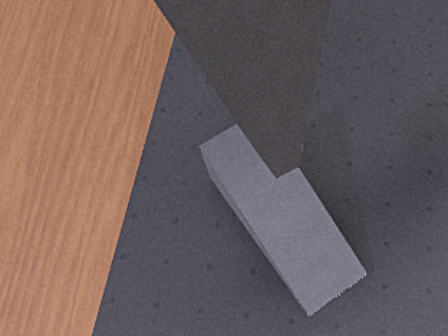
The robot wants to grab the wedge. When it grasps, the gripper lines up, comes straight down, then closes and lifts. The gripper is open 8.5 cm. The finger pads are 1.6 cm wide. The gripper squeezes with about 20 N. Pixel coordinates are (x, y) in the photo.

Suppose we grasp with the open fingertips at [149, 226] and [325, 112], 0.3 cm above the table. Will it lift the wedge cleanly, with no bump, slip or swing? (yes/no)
yes
